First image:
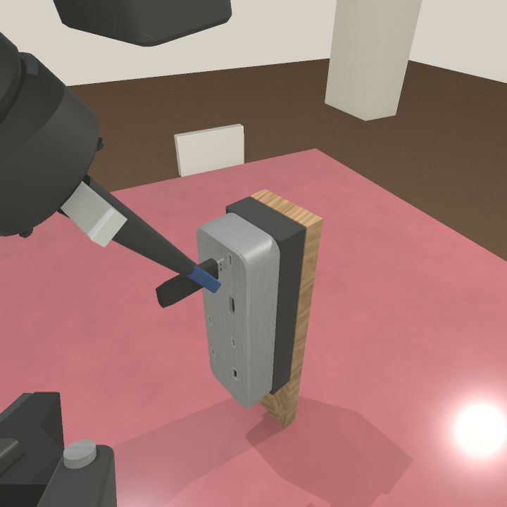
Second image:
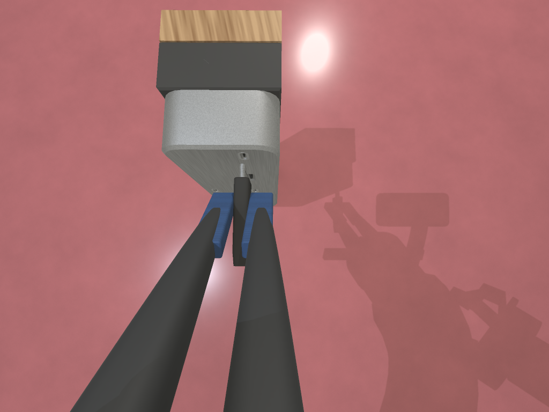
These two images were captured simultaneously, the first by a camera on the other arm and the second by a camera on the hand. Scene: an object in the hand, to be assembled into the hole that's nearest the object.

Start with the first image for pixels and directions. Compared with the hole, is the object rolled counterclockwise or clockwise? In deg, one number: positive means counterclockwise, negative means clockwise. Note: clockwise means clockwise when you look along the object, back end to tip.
0
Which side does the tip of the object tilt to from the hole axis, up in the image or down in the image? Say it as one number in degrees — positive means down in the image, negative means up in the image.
0
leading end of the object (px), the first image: (224, 263)
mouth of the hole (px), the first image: (229, 260)
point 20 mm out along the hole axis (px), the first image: (203, 274)
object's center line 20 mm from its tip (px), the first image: (197, 278)
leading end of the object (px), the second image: (243, 165)
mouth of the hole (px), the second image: (243, 156)
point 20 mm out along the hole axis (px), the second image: (242, 198)
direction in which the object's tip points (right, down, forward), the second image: [0.00, -0.99, 0.15]
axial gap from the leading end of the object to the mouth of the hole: 4.5 mm
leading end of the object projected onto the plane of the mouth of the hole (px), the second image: (243, 156)
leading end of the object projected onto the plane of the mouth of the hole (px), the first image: (229, 260)
